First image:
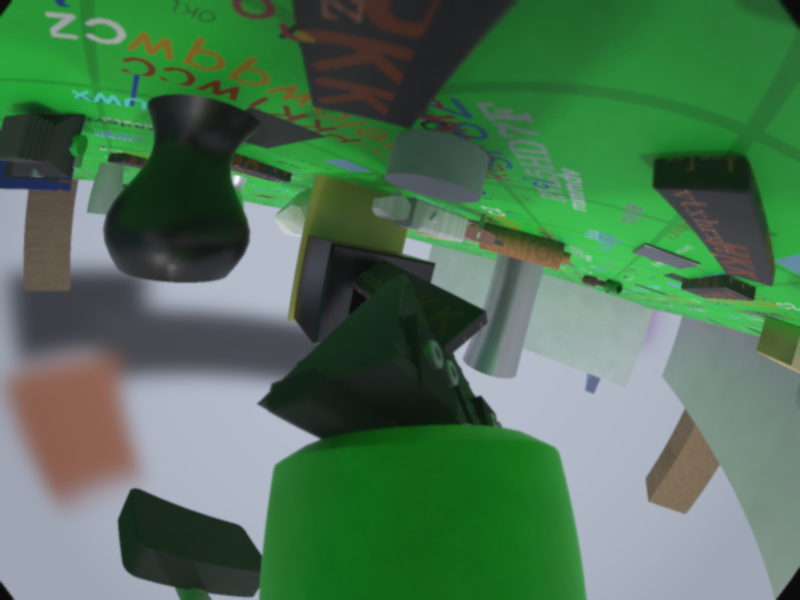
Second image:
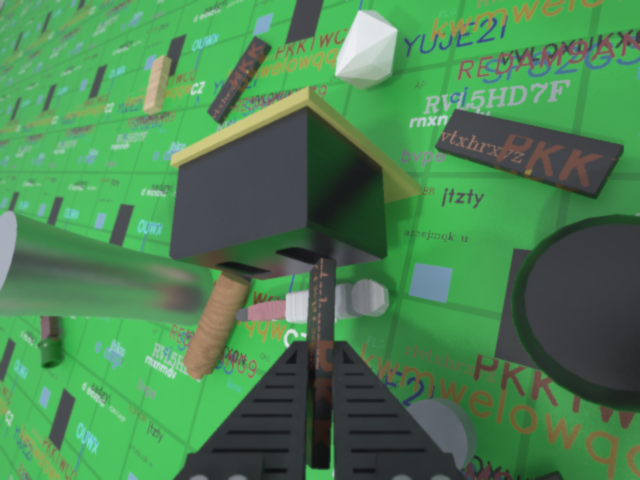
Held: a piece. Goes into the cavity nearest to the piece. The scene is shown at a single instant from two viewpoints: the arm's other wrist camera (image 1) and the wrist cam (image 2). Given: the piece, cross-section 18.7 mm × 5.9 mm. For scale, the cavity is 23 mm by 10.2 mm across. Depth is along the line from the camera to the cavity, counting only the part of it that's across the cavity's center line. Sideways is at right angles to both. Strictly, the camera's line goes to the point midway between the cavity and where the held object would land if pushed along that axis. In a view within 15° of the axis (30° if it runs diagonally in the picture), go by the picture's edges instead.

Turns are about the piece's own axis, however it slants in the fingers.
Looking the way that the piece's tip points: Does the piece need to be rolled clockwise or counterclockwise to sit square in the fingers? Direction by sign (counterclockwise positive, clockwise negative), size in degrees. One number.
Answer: 13

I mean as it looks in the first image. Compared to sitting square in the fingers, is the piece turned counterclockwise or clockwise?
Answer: clockwise

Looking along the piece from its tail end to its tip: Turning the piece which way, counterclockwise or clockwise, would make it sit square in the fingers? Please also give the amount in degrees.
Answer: counterclockwise, 13°

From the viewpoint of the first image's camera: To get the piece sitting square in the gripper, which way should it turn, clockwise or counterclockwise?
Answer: counterclockwise
